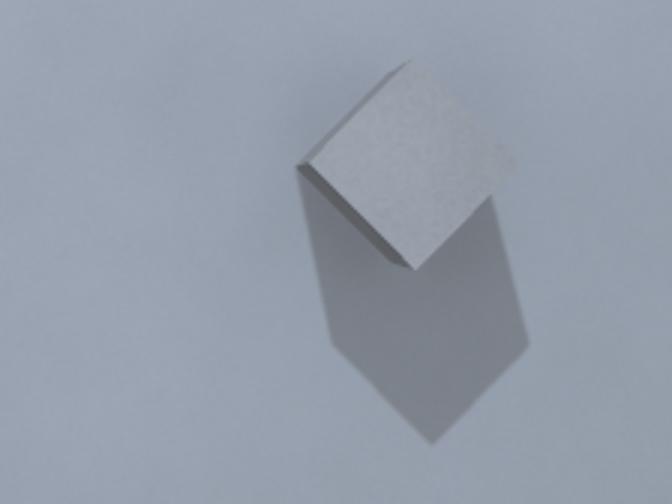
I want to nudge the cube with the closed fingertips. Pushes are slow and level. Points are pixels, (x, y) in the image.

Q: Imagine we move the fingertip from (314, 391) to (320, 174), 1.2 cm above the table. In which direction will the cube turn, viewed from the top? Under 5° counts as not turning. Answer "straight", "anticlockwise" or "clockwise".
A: clockwise
